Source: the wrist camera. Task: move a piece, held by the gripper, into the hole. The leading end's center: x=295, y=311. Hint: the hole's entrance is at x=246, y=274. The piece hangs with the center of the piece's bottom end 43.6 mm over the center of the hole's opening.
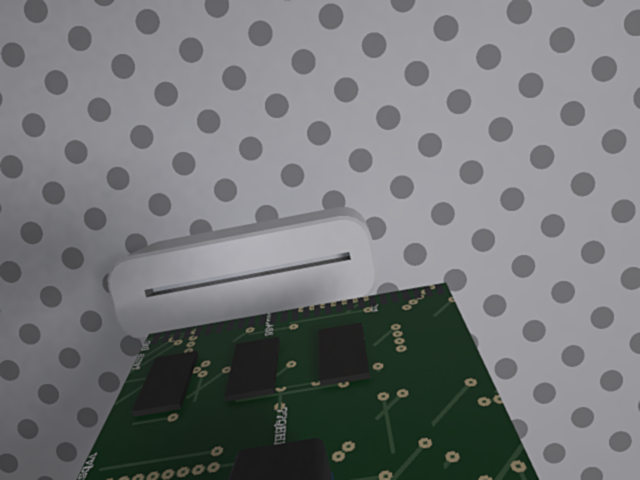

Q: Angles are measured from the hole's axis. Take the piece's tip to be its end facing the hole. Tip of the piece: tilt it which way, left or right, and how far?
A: 2.6° to the right
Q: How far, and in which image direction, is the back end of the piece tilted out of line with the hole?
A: 2.6° to the right
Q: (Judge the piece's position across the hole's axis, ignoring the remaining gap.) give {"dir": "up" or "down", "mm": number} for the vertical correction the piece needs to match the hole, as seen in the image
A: {"dir": "down", "mm": 3.1}
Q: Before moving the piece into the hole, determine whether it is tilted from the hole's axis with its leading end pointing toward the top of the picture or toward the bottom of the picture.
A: up
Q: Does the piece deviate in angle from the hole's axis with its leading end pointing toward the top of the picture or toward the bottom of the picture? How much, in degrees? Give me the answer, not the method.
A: up, 14.8°
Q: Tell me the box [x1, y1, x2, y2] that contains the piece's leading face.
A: [153, 282, 442, 339]
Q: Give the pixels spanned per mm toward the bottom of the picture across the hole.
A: 3.7
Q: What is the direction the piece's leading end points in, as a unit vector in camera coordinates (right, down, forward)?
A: [-0.01, -0.41, 0.91]
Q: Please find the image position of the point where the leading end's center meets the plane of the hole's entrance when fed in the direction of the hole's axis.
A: x=308, y=263
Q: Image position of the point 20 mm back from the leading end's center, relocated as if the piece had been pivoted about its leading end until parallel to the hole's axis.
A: x=284, y=351
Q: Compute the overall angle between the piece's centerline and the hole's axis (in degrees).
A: 15.1°
